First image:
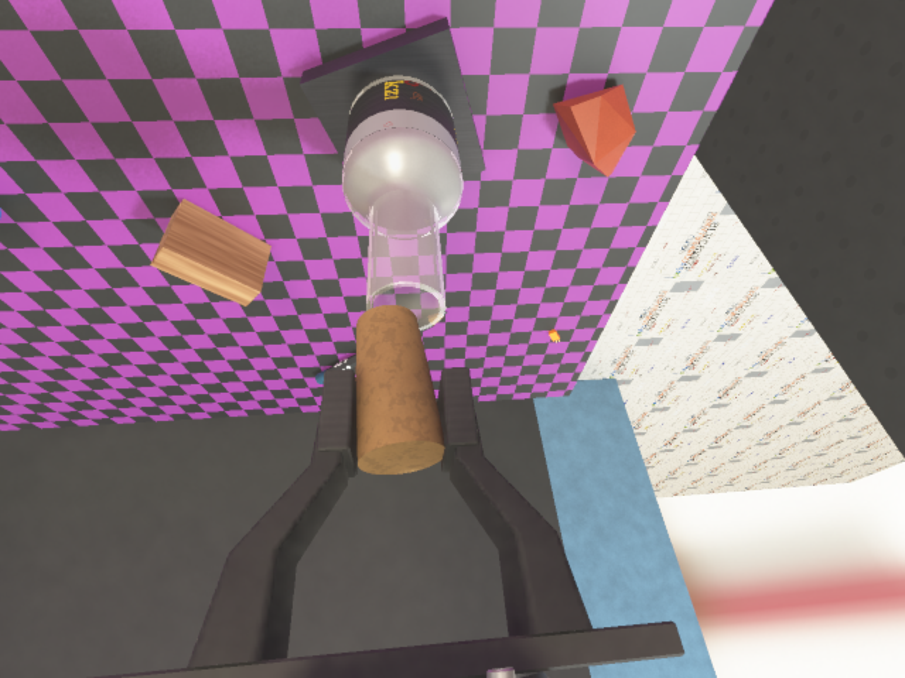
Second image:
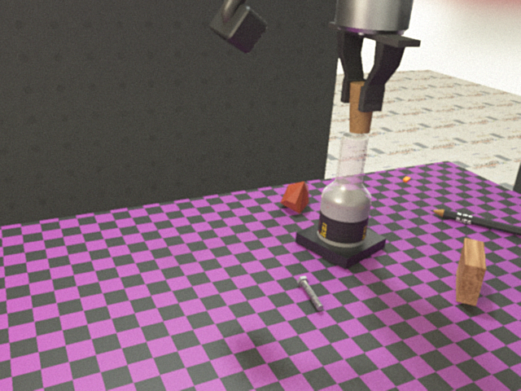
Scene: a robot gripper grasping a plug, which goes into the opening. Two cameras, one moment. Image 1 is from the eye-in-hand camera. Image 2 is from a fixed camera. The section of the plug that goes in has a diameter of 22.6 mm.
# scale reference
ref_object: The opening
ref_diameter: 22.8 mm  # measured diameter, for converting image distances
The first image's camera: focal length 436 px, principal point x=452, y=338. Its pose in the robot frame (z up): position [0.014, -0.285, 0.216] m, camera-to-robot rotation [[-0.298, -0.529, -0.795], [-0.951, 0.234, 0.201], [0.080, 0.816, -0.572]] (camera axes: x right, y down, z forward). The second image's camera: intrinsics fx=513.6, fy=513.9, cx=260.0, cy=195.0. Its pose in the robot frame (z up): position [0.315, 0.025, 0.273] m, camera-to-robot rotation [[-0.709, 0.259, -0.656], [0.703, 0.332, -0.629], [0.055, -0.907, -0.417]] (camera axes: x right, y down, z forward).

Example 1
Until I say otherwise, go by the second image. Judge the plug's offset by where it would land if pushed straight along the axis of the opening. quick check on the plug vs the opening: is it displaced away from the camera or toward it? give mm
toward the camera, 5.1 mm
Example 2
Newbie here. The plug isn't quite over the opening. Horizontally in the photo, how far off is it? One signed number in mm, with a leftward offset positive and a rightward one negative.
-3.7 mm
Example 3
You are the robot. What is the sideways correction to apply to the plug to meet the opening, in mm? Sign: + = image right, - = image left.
-3.7 mm
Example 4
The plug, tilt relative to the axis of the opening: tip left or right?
right
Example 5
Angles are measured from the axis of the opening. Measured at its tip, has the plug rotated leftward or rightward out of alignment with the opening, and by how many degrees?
Rightward, 3°
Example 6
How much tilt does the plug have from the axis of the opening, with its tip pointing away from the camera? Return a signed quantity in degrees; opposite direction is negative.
-5
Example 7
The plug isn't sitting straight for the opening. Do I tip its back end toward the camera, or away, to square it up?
Toward
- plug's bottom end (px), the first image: x=387, y=324
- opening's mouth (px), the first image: x=406, y=309
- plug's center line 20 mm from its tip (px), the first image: x=393, y=376
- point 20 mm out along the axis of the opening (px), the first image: x=407, y=359
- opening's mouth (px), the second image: x=355, y=135
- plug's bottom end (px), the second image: x=359, y=131
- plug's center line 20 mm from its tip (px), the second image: x=361, y=111
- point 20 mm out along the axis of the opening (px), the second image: x=357, y=115
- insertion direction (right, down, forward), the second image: [-0.05, 0.91, 0.42]
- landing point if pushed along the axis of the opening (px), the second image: x=358, y=137
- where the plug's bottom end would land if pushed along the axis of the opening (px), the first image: x=387, y=310
